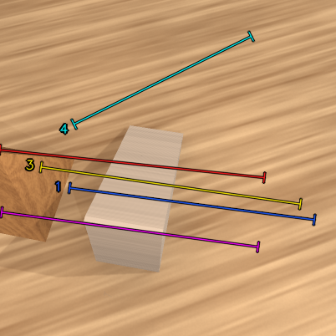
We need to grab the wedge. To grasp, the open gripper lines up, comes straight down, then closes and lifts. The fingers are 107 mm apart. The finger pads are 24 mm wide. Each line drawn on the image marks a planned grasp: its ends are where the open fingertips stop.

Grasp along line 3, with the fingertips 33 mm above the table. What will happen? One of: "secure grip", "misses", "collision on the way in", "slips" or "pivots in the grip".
secure grip
